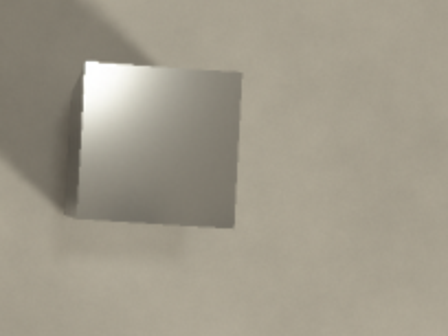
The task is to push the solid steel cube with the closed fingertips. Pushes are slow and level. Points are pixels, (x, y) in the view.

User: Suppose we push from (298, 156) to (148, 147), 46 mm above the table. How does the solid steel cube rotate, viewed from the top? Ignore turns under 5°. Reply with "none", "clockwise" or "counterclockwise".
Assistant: none
